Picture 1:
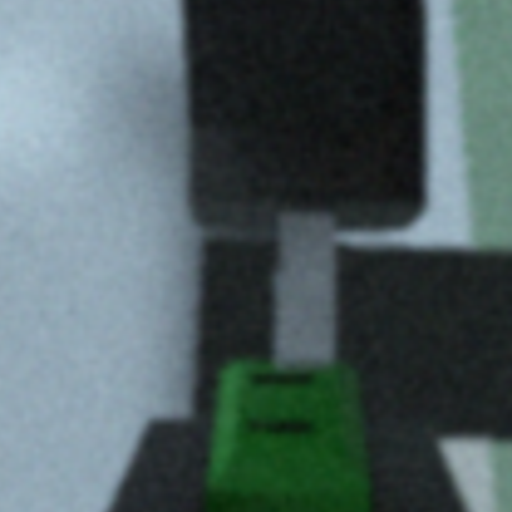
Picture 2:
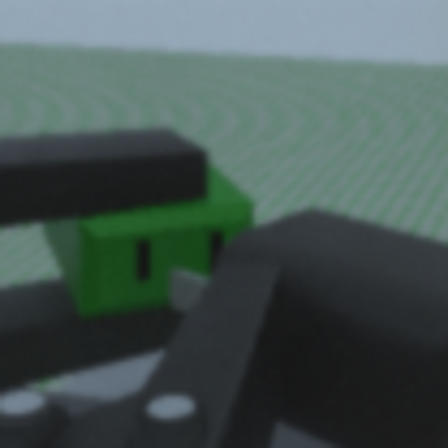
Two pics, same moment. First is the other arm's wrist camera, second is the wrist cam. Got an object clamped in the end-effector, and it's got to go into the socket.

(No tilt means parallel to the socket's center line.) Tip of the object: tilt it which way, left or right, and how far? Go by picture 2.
26.4° to the right

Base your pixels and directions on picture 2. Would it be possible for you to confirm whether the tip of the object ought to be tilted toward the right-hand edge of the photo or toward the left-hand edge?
It ought to be tilted toward the right-hand edge.

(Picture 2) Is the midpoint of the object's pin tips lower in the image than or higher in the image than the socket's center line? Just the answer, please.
lower

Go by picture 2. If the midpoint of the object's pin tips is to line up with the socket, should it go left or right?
left

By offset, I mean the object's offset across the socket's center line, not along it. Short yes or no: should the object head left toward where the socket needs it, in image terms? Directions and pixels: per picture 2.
Yes
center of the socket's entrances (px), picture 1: (280, 401)
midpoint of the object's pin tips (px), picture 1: (305, 367)
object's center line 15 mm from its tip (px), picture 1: (306, 242)
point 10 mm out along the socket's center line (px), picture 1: (280, 322)
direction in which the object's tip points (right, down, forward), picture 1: [-0.01, 0.99, -0.17]
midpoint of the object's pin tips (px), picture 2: (201, 276)
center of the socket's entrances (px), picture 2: (180, 255)
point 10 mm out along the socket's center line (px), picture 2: (195, 274)
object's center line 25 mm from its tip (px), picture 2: (307, 313)
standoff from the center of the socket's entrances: 0.0032 m
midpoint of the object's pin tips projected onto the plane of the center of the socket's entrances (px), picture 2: (196, 270)
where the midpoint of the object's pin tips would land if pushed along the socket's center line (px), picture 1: (305, 391)
